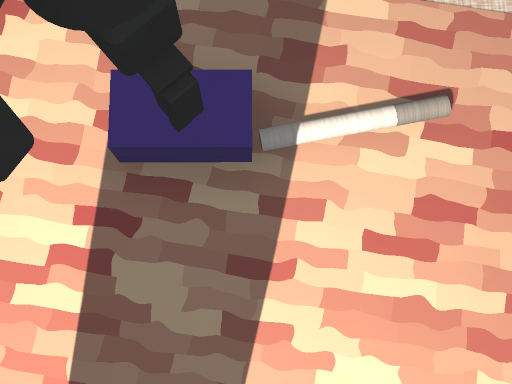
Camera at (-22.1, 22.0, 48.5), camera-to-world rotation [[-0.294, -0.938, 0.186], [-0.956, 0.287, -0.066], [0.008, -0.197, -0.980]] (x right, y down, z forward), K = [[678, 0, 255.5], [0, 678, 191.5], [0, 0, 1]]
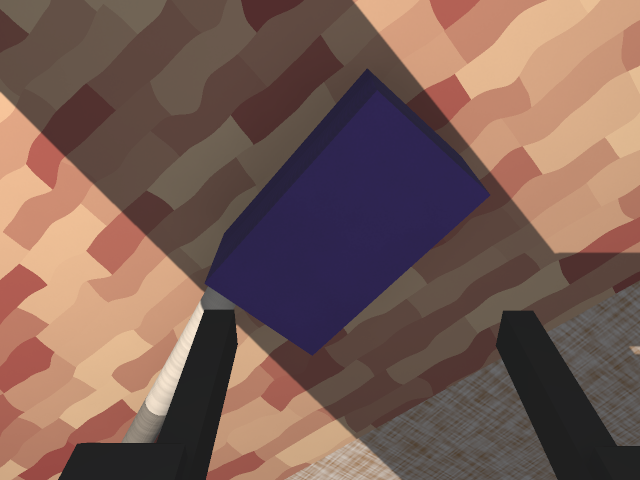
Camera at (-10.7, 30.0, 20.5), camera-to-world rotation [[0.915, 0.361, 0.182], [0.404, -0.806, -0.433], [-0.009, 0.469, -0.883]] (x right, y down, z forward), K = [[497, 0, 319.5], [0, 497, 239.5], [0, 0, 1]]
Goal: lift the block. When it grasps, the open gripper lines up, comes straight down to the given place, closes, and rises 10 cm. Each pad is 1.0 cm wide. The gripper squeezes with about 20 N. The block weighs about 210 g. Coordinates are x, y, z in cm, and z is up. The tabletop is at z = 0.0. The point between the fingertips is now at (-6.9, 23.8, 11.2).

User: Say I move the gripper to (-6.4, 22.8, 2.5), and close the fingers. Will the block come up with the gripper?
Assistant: No
